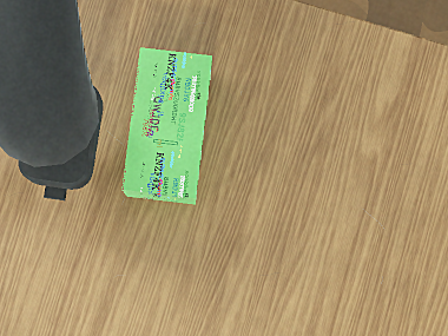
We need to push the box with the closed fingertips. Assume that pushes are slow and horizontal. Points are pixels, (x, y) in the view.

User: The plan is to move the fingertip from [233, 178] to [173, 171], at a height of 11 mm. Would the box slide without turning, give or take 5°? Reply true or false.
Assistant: false
